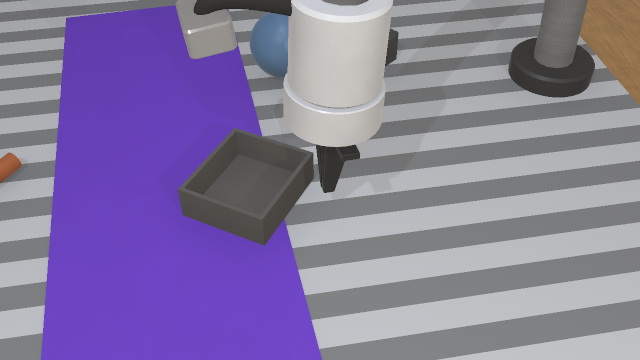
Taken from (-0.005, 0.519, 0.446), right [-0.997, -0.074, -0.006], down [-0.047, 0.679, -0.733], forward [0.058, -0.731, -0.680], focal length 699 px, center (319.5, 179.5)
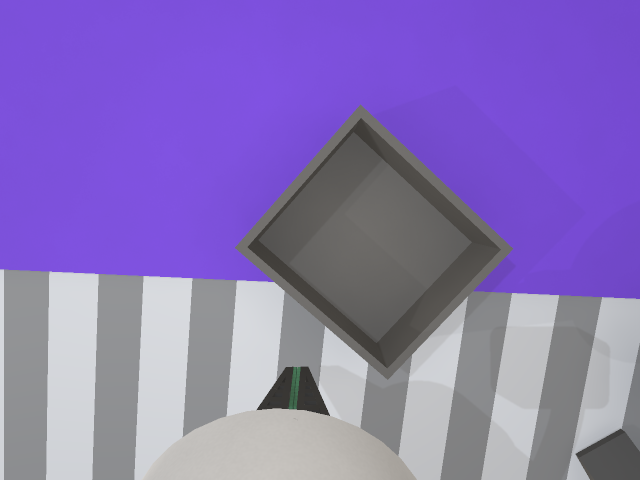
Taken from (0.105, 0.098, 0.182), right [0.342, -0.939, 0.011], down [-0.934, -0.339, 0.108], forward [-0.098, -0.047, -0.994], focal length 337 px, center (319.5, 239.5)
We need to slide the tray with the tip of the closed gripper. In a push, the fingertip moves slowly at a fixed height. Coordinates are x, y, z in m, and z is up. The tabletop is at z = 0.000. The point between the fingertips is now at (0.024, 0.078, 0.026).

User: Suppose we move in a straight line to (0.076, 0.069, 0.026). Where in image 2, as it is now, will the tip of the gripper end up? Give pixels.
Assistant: (350, 282)

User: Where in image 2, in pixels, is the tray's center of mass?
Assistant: (367, 243)

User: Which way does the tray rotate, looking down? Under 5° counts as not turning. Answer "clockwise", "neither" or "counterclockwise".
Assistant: neither
